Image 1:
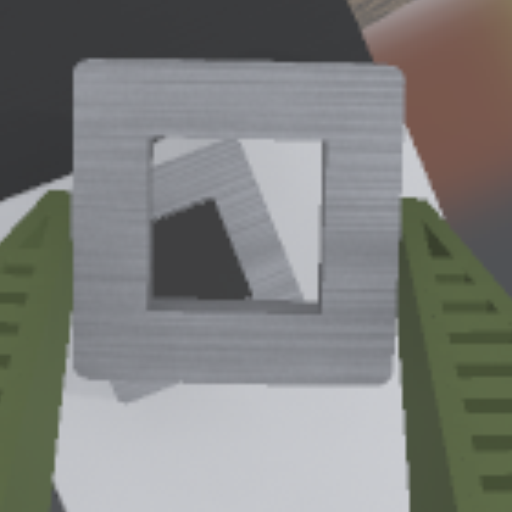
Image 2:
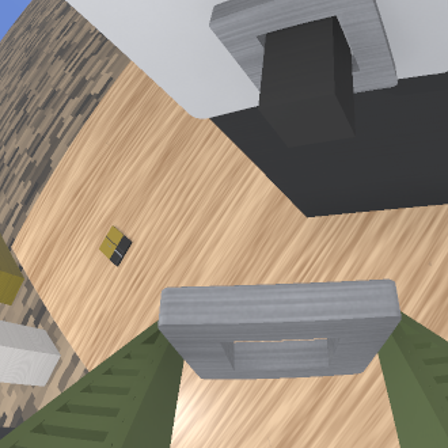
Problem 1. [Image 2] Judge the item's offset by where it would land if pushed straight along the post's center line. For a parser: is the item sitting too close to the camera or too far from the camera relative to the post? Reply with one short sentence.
It is too far from the camera.
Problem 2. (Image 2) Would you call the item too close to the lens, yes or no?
No
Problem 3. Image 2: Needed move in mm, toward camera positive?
5.1 mm
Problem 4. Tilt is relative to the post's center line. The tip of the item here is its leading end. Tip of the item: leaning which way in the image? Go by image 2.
Left
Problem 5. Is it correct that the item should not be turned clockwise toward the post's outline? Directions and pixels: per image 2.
Yes
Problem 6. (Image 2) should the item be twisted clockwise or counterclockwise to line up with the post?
counterclockwise
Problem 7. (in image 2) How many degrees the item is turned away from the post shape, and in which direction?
23° clockwise
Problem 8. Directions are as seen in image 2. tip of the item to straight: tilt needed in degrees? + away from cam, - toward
-14°
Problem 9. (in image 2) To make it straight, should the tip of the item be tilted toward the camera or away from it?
The tip should be tilted 14° toward the camera.
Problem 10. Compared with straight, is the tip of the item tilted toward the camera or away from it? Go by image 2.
The tip is tilted 14° away from the camera.
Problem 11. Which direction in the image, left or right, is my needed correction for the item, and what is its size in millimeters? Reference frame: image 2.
Right, 4.6 mm
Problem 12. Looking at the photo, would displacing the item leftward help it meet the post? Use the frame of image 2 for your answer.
No
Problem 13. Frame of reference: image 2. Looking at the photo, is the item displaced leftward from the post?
Yes
